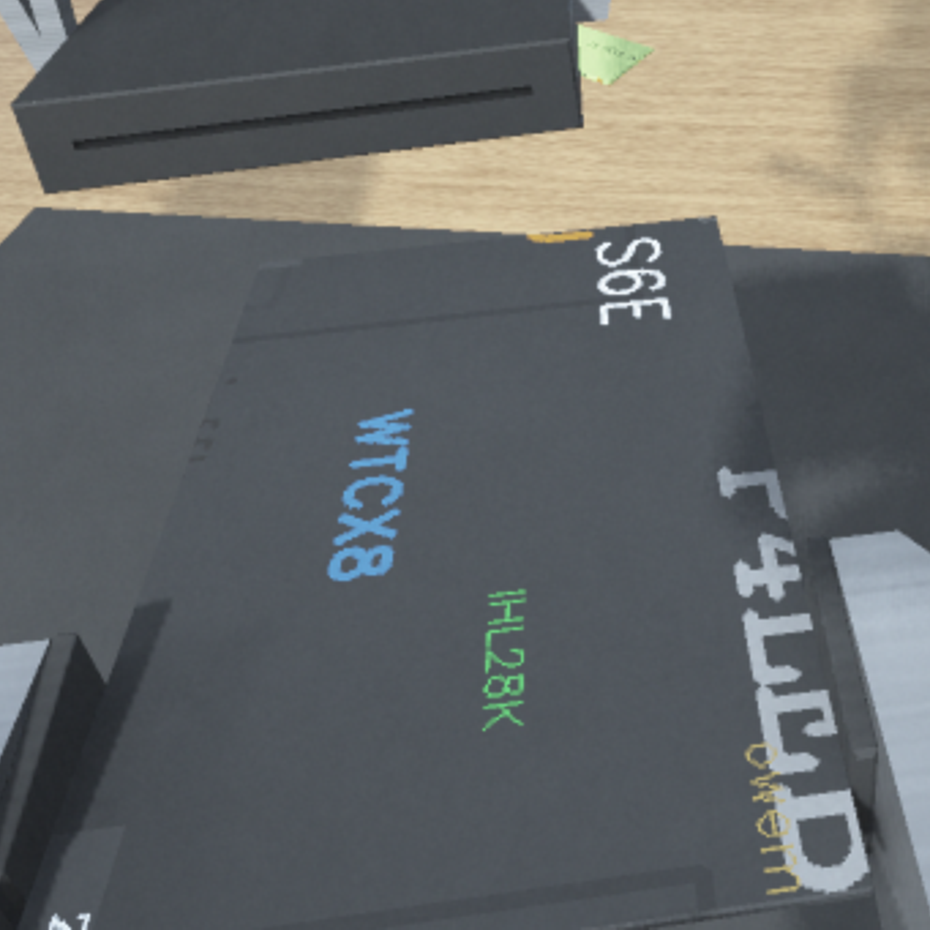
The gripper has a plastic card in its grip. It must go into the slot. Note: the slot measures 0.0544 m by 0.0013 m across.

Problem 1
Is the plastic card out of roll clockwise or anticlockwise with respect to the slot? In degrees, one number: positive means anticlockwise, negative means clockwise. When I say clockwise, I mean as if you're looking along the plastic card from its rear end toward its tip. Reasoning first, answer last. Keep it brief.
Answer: Across its tip, its midline runs from (273, 264) to (705, 219)
Matched to the slot, that would run from (275, 269) to (704, 213)
So it's rolled about 2° clockwise
Answer: -2

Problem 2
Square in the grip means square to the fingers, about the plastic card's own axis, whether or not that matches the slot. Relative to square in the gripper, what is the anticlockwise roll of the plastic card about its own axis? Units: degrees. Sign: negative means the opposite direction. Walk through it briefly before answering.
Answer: Across its tip, its midline runs from (273, 264) to (705, 219)
Square in the fingers, that would run from (273, 264) to (705, 219)
So it's rolled about 0°
Answer: 0

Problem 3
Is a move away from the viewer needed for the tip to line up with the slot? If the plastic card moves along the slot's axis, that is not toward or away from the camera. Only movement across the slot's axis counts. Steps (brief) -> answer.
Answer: Tip at (492, 241), slot at (305, 117)
Gap along the axis ≈ 9.9 mm
Pushed straight in, it lands at (495, 201)
Its miss has a component of 43.8 px away from the viewer
Scale that way ≈ 7.2 px/mm
Offset = 43.8 / 7.2 = 6.1 mm
Answer: no

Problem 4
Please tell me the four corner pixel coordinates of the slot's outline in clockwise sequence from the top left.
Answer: (80, 140), (523, 86), (525, 96), (83, 149)

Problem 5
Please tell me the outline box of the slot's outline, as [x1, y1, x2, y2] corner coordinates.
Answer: [80, 86, 525, 149]

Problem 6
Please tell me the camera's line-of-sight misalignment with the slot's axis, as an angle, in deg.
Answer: 27°

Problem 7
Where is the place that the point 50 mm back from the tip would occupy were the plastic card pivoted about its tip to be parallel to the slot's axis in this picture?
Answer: (471, 539)
